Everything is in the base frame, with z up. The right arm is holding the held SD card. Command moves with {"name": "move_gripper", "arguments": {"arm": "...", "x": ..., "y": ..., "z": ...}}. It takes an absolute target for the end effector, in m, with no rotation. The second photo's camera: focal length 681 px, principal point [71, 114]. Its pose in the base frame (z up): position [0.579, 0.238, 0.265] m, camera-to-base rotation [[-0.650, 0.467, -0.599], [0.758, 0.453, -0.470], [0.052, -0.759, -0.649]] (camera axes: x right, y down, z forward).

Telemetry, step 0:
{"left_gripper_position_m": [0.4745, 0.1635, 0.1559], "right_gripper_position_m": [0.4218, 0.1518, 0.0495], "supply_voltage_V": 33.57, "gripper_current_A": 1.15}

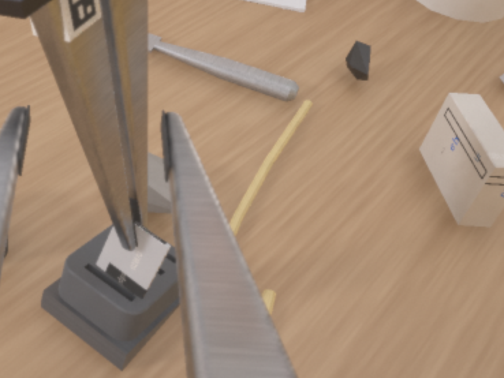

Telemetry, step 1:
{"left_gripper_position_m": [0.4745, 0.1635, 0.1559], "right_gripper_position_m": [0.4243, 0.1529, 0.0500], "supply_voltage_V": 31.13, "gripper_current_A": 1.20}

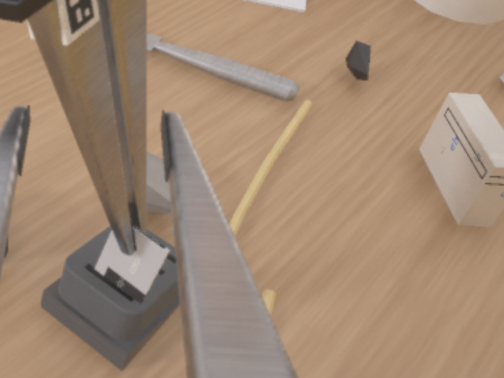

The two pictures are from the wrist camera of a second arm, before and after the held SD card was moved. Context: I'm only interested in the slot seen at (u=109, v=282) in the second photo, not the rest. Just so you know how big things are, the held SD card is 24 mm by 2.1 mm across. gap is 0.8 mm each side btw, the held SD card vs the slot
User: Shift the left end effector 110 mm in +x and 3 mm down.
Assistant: {"name": "move_gripper", "arguments": {"arm": "left", "x": 0.5845, "y": 0.1635, "z": 0.1529}}
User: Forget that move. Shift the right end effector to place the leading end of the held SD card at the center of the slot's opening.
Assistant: {"name": "move_gripper", "arguments": {"arm": "right", "x": 0.4246, "y": 0.1486, "z": 0.0483}}
